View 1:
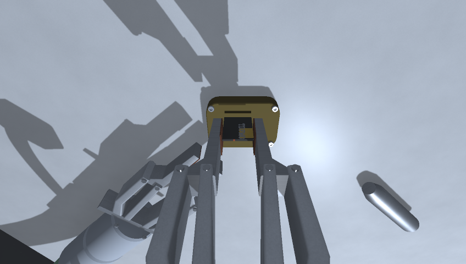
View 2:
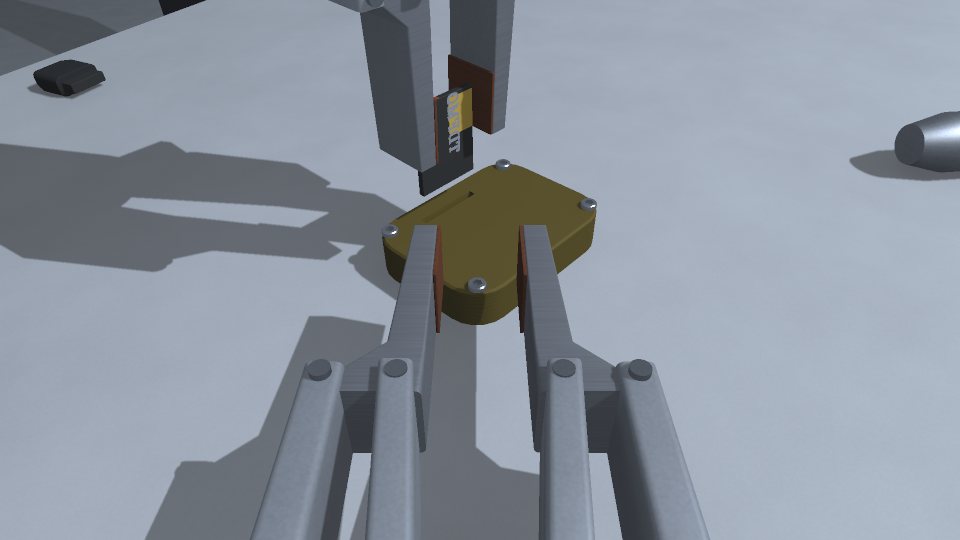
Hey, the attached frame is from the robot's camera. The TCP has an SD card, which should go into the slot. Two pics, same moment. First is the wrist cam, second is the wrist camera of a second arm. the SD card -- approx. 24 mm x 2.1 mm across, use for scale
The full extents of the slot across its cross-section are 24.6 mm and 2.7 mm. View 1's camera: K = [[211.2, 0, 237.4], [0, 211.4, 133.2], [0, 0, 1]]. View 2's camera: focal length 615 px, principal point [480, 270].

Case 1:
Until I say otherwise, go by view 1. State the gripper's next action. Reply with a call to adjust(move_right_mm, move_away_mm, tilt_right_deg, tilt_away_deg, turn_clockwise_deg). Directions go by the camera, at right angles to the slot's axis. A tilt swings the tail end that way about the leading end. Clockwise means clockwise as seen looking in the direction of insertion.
adjust(0.0, -0.1, 0, 0, 0)
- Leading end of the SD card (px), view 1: [237, 118]
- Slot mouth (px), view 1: [237, 112]
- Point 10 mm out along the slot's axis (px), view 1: [237, 117]
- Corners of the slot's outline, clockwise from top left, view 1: [224, 110], [251, 110], [251, 113], [224, 113]
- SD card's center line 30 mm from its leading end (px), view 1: [237, 138]
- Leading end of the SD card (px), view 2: [447, 181]
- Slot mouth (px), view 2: [448, 206]
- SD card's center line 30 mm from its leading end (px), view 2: [443, 100]
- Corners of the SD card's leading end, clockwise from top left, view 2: [419, 194], [469, 167], [473, 169], [424, 197]
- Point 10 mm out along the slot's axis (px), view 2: [447, 182]
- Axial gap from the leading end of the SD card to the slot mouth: 10 mm
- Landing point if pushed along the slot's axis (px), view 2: [448, 206]
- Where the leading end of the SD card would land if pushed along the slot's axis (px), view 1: [237, 112]
